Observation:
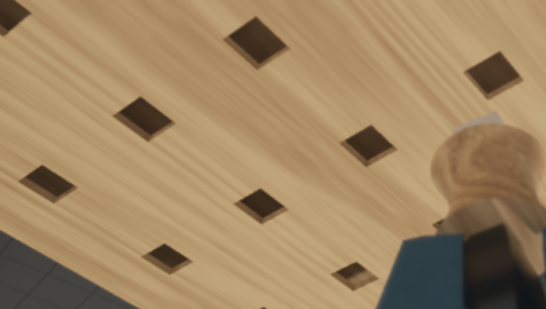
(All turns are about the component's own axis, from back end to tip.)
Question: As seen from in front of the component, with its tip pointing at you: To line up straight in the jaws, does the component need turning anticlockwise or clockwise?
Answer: anticlockwise

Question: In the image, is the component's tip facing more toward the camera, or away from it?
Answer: away

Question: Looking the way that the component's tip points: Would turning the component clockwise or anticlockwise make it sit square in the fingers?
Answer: clockwise
